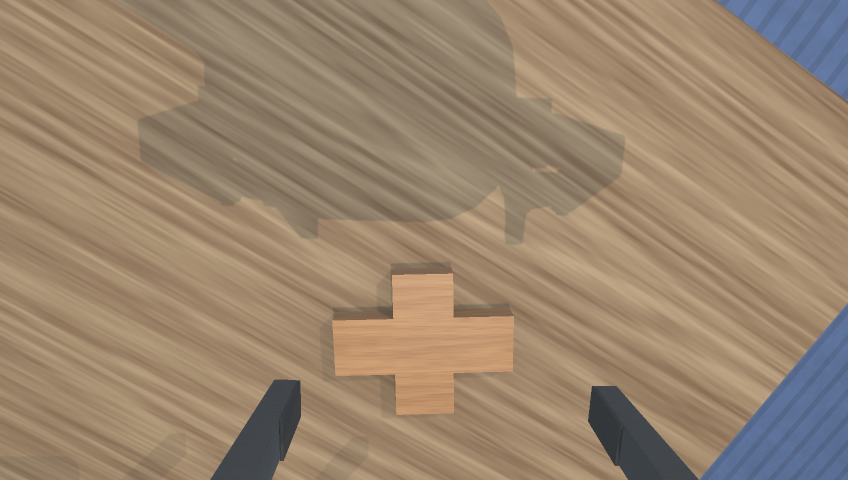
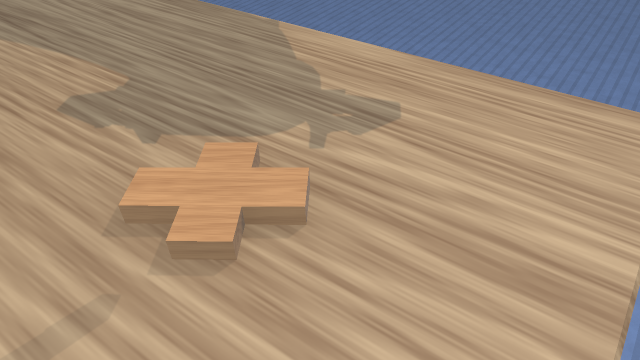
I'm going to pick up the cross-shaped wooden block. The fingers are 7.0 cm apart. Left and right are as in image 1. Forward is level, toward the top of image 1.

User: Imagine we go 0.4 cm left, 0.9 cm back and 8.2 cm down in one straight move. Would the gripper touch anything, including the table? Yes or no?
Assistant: No
